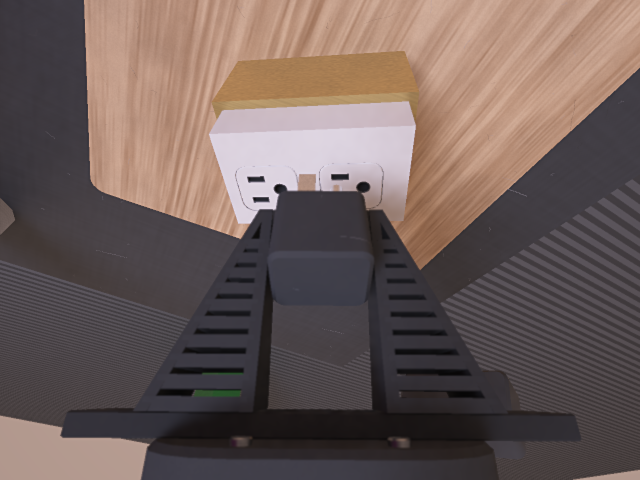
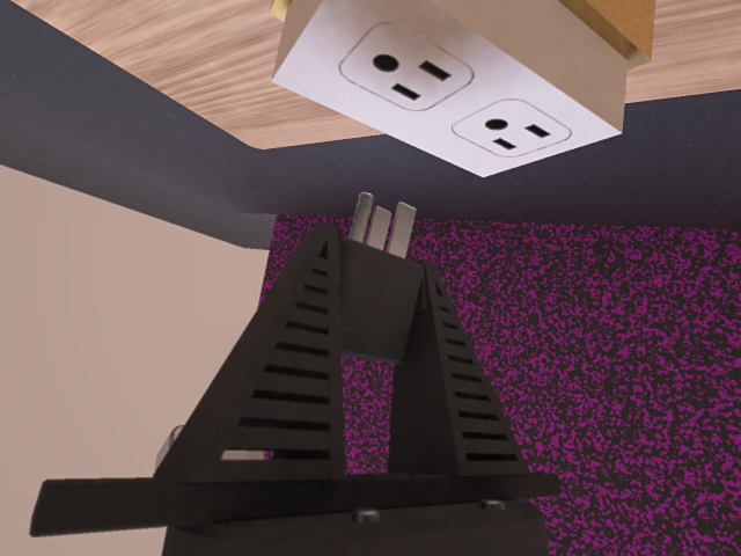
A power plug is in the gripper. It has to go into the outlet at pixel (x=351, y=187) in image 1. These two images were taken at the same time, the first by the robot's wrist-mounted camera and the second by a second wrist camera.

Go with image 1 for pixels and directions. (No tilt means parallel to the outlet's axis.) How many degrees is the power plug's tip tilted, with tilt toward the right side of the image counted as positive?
-3°
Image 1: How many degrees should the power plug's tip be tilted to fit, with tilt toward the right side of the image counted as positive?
3°
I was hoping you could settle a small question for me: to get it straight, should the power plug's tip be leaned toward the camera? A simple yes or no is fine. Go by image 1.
Yes
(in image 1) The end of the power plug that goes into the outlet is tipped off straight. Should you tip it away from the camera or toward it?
toward
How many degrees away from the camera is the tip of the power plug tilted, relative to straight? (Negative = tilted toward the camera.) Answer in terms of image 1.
3°
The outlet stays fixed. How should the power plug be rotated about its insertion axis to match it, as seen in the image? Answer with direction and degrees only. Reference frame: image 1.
counterclockwise 4 degrees
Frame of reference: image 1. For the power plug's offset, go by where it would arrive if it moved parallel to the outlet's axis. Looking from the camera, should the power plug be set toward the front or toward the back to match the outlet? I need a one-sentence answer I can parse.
It should be set toward the back.
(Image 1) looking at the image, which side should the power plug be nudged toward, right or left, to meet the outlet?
right
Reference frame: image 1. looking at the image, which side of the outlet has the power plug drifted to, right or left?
left
